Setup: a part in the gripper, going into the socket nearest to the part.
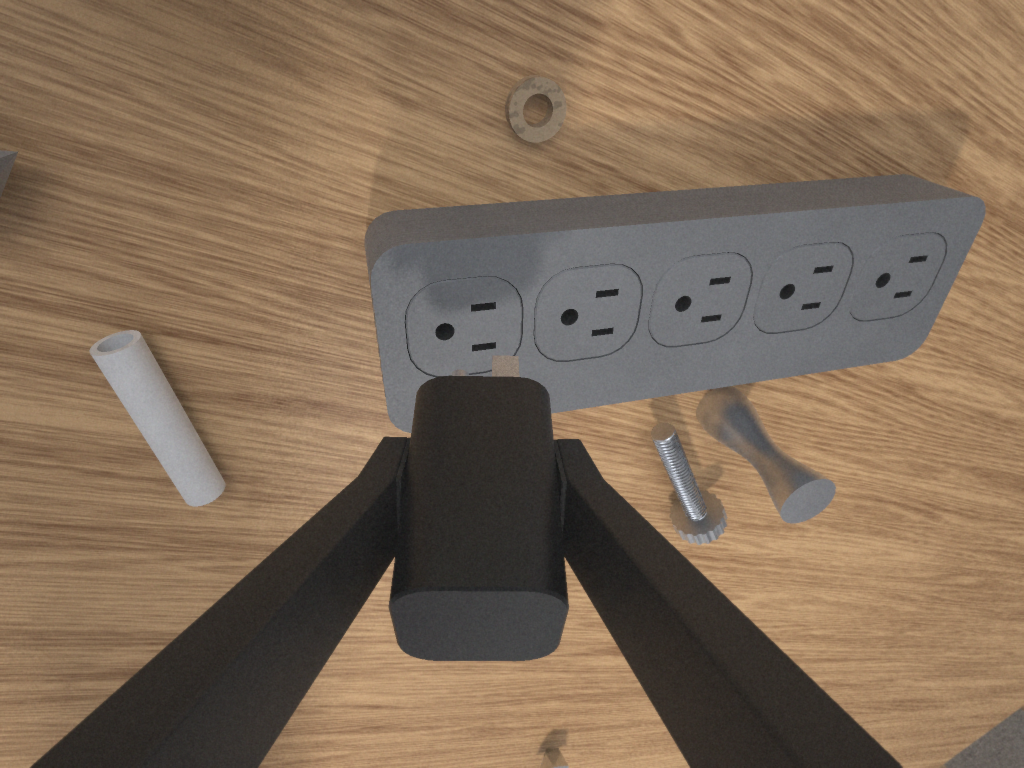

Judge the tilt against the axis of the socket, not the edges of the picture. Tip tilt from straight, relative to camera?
6° toward the camera.
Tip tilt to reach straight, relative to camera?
6° away from the camera.
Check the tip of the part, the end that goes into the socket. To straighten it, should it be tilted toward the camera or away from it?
Away from it
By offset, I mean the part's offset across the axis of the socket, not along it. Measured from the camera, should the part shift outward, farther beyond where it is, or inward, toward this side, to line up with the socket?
Inward
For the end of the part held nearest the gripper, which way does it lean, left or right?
left
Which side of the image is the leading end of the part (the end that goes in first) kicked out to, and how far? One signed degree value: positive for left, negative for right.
-16°
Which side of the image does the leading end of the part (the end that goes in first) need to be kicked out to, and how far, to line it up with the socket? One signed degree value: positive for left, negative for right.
16°
